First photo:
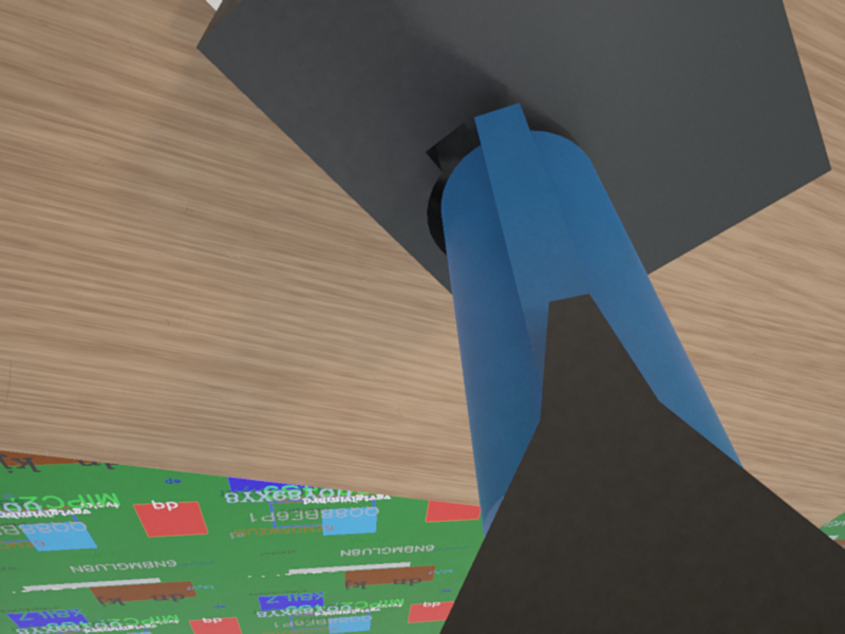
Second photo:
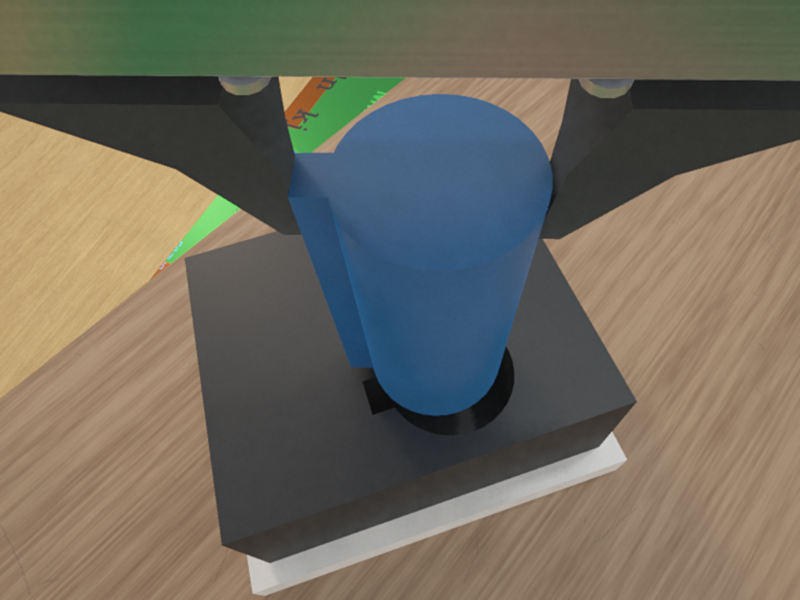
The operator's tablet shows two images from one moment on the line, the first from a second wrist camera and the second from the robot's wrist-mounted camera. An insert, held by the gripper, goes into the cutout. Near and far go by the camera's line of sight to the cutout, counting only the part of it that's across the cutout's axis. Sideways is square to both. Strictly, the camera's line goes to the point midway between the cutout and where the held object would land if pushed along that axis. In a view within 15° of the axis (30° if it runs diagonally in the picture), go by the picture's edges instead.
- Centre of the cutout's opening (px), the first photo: (503, 209)
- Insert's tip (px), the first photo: (519, 203)
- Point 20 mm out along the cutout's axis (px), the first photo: (521, 258)
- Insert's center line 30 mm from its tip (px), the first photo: (544, 289)
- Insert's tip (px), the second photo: (435, 352)
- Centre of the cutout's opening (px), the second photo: (448, 371)
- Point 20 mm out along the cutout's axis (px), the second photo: (448, 340)
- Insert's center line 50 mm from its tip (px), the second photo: (436, 262)
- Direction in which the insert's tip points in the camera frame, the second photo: [0.05, 0.47, 0.88]
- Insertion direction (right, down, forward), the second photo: [0.07, 0.52, 0.85]
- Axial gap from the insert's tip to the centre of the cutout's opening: 4.8 mm
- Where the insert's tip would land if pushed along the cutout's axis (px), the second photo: (435, 359)
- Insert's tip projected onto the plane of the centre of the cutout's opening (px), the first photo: (514, 192)
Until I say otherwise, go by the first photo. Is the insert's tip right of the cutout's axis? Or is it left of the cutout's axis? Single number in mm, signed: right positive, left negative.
+4.1
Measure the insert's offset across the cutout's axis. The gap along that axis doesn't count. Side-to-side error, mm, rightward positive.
4.1 mm
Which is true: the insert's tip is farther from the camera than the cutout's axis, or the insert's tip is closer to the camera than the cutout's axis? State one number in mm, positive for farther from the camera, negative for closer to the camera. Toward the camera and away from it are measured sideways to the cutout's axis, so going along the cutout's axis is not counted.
-3.3
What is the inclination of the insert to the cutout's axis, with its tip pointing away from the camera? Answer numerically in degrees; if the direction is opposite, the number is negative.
-1
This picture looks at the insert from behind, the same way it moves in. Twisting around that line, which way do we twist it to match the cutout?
Counterclockwise.
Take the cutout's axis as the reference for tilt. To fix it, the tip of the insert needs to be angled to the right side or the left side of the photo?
It needs to be angled to the left side.
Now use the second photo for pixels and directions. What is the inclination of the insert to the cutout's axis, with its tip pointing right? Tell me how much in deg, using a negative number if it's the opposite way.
-1
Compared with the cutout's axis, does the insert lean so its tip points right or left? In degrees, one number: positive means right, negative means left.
-1
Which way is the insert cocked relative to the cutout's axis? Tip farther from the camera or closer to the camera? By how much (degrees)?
Farther, 3°
